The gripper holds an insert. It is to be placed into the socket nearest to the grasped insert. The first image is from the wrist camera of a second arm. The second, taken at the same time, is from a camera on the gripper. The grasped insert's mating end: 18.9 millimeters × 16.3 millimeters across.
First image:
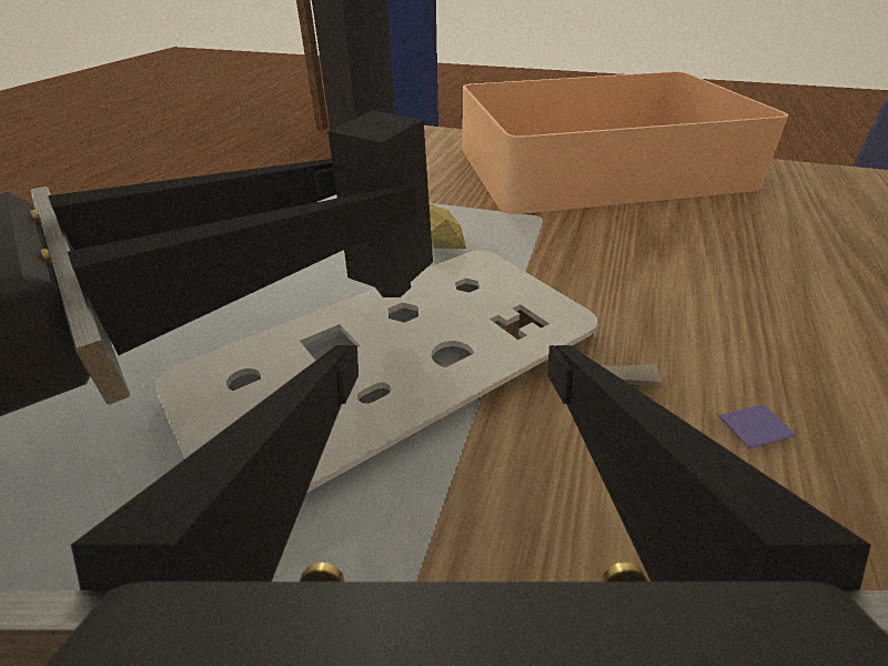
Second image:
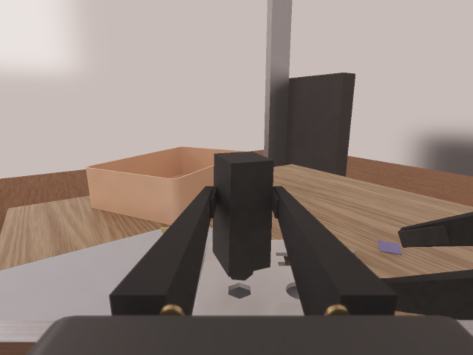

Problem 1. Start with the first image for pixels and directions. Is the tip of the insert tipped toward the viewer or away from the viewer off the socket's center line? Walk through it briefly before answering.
If it were straight, the insert would be seen about 57° from end-on
It's seen about 55° from end-on
Its back end leans 57 - 55 = 2° toward the viewer, so its tip points away from the viewer
Answer: Away
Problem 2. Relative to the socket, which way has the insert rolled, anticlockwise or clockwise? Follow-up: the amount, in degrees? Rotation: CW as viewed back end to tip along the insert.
Anticlockwise, 23 degrees
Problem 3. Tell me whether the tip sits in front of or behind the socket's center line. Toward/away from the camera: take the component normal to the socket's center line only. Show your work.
The first image: tip at (393, 288), socket at (403, 312)
The second image: tip at (239, 273), socket at (239, 290)
Let g be the gap along the axis, d the offset away from the first image's camera, and s the offset to the right in the first image
s ≈ -4.5 mm
In the first image it looks 12.5 mm out along the axis: 0.81 g + 0.58 d + 0.01 s = 12.5
In the second image it looks 0.1 mm across the axis (right is positive): -0.87 d + 0.49 s = 0.1
Solving: g = 17.4 mm, d = -2.6 mm
Answer: In front
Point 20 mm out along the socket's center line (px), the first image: (401, 281)
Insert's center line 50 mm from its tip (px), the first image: (384, 198)
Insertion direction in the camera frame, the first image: [0.01, 0.79, 0.62]
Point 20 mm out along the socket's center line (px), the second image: (239, 266)
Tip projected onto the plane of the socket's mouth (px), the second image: (239, 294)
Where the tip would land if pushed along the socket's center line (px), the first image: (395, 315)
